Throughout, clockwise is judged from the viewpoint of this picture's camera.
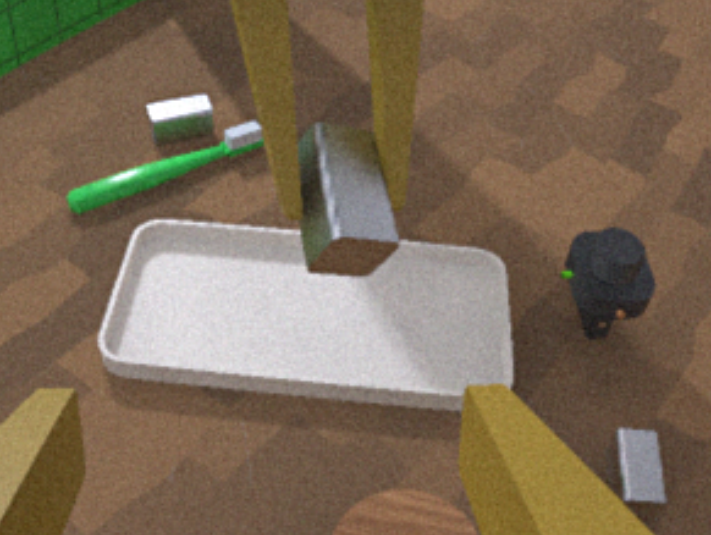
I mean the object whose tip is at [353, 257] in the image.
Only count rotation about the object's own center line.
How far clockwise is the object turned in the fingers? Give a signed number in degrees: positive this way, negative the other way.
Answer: 21
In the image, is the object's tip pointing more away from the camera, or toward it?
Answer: toward
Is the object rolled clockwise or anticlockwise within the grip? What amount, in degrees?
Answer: 21° clockwise
